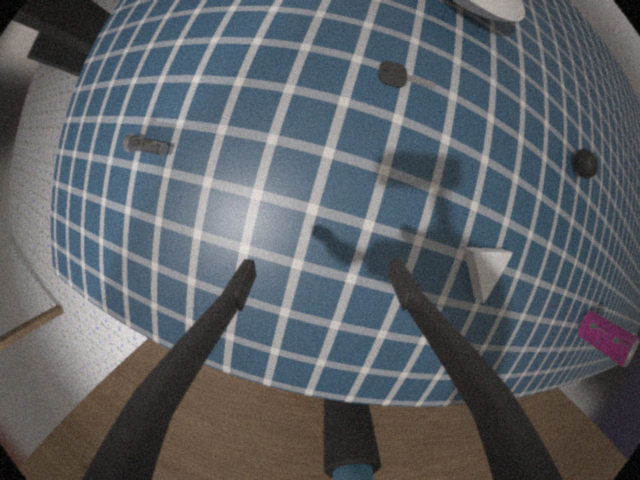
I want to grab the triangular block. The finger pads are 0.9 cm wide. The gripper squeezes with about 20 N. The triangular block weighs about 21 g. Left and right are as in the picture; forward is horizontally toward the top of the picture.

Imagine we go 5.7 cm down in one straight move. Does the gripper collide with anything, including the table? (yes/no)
no
